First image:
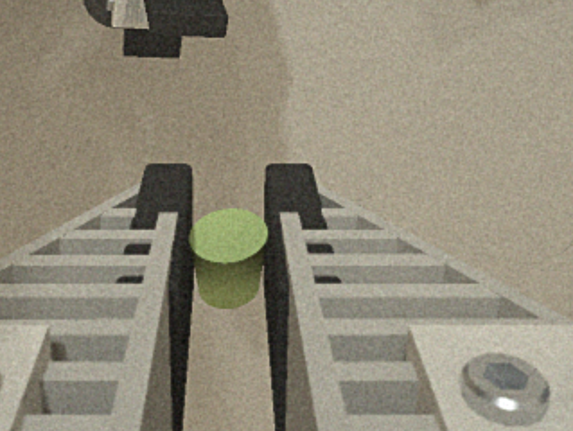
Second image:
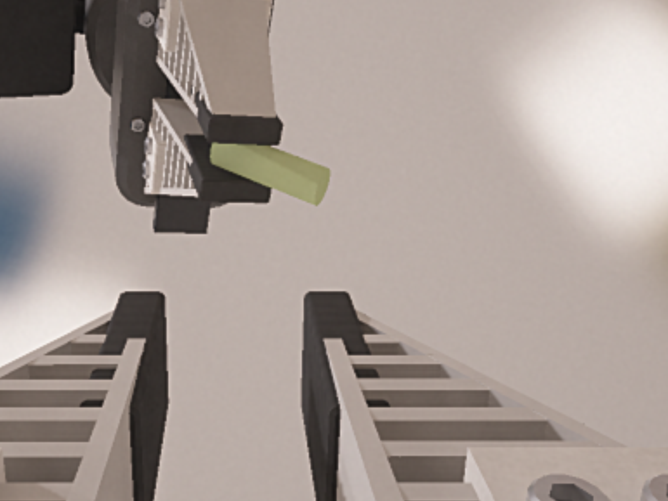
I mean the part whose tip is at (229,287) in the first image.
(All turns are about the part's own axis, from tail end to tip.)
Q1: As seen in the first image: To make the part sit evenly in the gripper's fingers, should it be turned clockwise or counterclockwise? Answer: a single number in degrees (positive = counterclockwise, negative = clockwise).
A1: -8
